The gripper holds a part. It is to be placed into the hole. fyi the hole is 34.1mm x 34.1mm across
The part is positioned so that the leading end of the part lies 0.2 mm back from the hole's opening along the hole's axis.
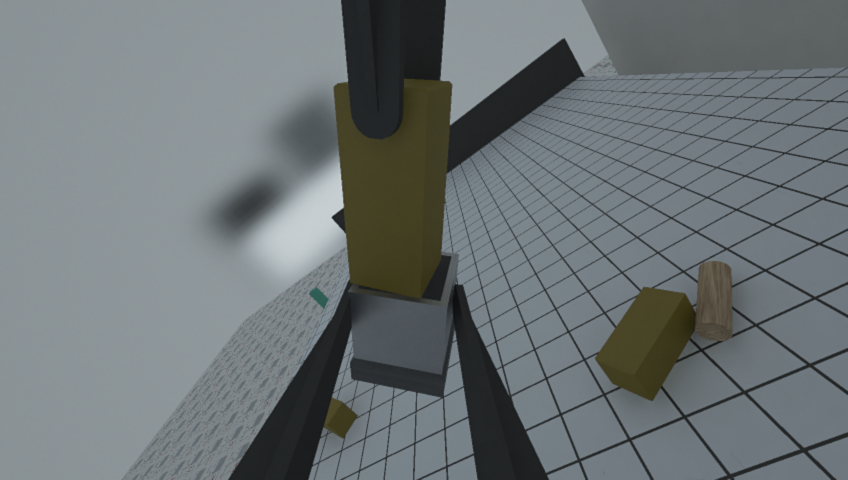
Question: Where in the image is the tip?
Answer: (398,272)

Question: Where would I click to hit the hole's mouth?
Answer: (408,271)

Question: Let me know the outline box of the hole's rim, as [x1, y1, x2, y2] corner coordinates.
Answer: [357, 247, 451, 301]

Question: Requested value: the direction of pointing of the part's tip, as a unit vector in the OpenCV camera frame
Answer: [-0.02, 0.88, 0.48]

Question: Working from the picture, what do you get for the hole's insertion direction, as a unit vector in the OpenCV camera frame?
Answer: [-0.02, 0.88, 0.48]

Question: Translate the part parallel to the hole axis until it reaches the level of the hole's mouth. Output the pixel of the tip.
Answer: (398,272)

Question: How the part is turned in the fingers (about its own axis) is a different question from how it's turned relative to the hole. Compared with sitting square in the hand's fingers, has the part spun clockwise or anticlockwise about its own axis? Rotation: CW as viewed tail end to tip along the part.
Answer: Anticlockwise

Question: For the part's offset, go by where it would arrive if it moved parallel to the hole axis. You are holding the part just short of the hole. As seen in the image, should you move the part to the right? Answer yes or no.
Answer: Yes

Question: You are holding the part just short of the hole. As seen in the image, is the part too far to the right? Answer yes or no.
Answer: No

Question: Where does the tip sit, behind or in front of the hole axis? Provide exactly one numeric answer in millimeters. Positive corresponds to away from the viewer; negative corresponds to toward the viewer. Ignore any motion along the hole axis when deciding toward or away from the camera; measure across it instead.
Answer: -1

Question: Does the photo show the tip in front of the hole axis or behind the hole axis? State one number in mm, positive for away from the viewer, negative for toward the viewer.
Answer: -1

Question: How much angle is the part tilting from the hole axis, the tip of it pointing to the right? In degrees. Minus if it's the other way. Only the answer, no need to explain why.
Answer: 0

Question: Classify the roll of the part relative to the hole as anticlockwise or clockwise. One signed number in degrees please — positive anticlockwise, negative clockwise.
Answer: -6

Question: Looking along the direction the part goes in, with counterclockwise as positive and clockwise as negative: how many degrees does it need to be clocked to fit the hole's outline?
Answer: 6°
